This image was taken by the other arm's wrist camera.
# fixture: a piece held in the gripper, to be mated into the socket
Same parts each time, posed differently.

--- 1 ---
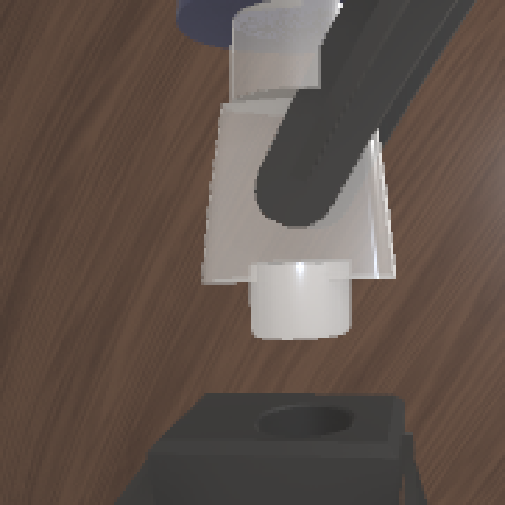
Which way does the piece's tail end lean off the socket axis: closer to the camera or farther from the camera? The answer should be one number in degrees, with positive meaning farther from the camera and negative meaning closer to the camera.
3.0
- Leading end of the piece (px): (300, 332)

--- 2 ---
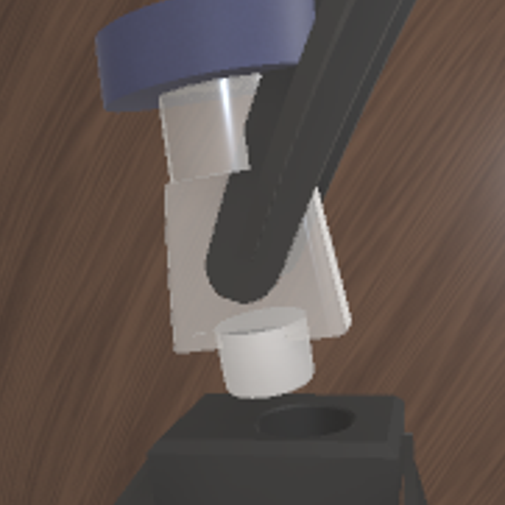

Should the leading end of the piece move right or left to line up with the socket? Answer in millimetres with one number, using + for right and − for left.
7

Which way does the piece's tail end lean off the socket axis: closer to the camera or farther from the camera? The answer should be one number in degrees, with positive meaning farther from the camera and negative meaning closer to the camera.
-4.5
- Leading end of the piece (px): (270, 380)

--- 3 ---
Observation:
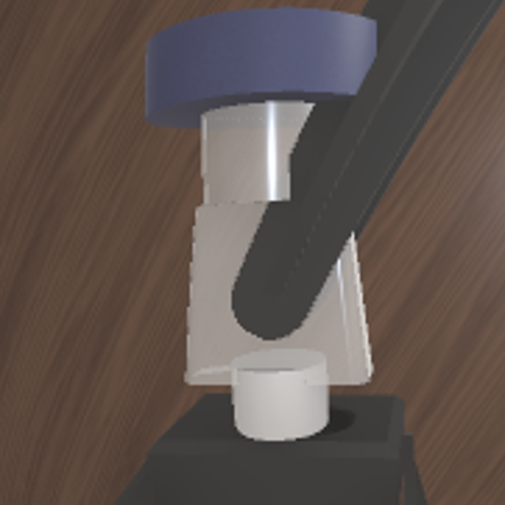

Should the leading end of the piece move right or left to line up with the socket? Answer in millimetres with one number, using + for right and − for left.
5

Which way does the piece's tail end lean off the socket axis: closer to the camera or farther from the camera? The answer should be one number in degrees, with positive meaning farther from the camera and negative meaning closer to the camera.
0.0
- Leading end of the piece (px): (282, 424)

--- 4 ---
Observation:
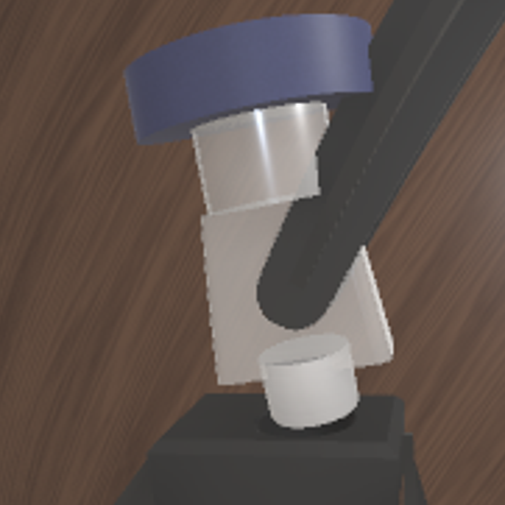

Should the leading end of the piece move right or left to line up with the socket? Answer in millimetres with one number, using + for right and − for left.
-2

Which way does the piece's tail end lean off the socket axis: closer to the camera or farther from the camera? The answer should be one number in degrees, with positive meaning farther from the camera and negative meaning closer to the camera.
-3.6
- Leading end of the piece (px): (315, 408)

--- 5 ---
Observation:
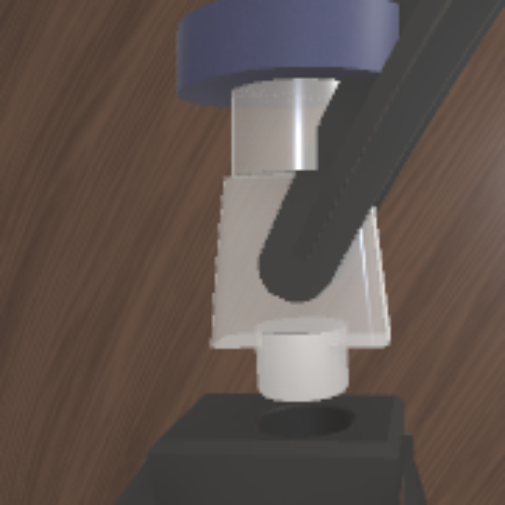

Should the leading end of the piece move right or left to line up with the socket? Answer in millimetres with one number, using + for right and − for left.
0

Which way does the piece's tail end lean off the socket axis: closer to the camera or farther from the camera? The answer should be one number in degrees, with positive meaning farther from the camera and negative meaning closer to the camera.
0.0
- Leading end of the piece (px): (303, 388)

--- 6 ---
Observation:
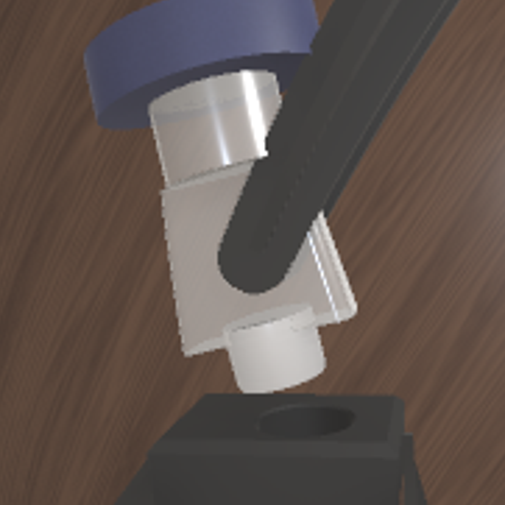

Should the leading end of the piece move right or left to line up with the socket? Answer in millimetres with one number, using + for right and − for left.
4
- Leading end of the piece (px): (282, 377)

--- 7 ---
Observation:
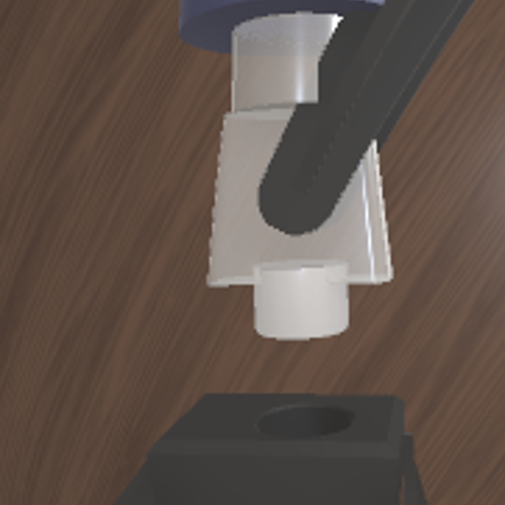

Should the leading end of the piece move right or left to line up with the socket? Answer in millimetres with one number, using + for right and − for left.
0

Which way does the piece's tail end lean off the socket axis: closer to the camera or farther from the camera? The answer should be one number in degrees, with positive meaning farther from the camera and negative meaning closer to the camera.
-0.3
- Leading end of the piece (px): (302, 329)

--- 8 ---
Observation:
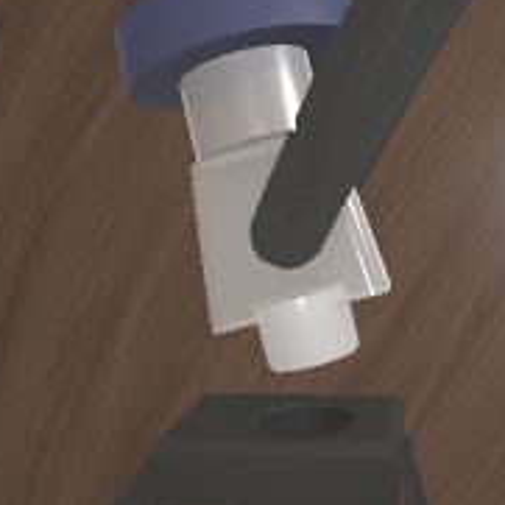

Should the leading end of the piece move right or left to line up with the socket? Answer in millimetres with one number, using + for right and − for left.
-3

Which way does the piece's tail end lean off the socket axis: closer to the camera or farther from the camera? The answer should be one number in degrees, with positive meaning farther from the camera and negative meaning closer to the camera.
3.1
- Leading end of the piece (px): (314, 357)
